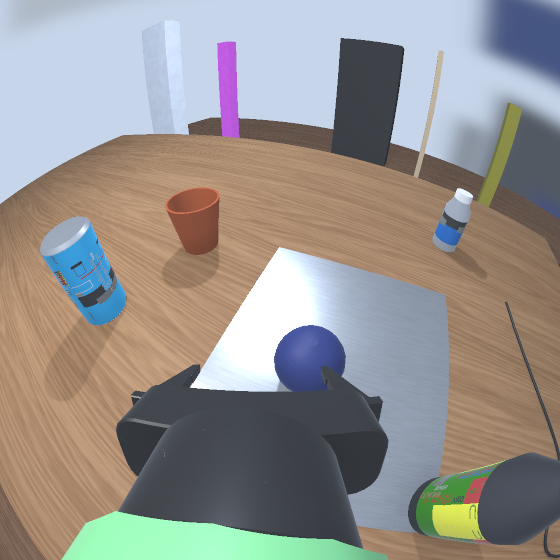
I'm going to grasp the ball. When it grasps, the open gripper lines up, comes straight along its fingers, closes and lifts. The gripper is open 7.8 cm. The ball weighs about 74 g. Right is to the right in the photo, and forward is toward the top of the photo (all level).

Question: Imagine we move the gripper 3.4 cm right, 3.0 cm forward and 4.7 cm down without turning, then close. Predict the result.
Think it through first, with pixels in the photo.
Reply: Open fingertips: (258, 361) and (348, 360)
Their height above the table: 3.2 cm
Way in: clear.
The fingers overlap it by 2.8 cm from their tips.
Width at the pads: 6.0 cm
Once gripped, the pads press on it head-on.
Weight: about 74 g
Center of mass: (309, 360)
The pads can hold that.
Answer: It's held firmly, and lifts cleanly.
